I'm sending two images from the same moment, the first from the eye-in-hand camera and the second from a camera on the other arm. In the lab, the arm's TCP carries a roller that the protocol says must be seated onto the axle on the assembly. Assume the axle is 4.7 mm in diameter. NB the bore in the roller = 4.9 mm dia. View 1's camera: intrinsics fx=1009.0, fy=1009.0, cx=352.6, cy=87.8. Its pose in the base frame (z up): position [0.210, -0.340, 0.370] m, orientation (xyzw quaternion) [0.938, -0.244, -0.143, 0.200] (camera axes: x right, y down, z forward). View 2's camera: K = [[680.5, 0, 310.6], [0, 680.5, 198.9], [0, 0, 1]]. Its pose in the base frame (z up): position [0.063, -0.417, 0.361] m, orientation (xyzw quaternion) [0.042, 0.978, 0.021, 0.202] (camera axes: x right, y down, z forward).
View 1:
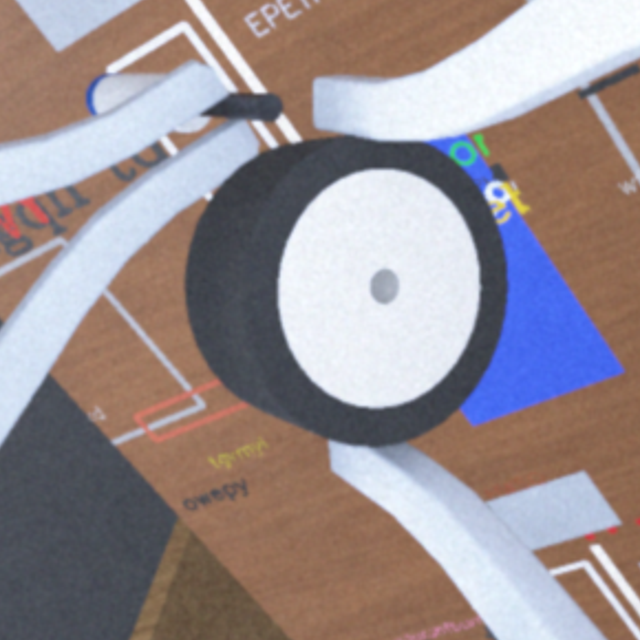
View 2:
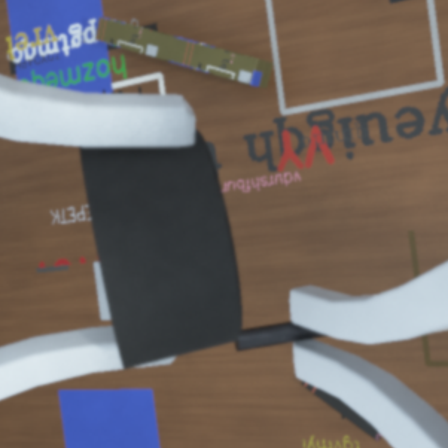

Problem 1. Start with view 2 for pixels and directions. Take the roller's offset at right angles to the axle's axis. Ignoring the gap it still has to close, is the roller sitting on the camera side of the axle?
Yes
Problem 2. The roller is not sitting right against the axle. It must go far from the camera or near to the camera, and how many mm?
Far from the camera, by 15.0 mm.
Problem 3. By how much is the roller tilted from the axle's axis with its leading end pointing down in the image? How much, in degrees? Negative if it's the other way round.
-5
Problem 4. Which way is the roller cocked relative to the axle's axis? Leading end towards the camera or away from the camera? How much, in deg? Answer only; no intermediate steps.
4 deg towards
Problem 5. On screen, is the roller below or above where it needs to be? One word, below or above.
above
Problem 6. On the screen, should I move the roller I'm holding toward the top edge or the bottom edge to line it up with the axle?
bottom
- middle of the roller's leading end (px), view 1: (312, 277)
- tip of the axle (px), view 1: (270, 107)
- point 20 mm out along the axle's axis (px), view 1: (330, 111)
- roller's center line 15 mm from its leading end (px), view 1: (360, 283)
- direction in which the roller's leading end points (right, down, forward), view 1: [-0.49, 0.10, 0.87]
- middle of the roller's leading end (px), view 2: (215, 233)
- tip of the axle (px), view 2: (236, 341)
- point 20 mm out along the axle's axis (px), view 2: (142, 356)
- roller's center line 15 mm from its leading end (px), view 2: (139, 249)
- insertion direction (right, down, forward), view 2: [0.94, -0.09, 0.33]
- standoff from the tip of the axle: 4.5 mm
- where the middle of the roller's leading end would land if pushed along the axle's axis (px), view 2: (237, 231)
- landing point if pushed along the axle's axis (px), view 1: (299, 272)
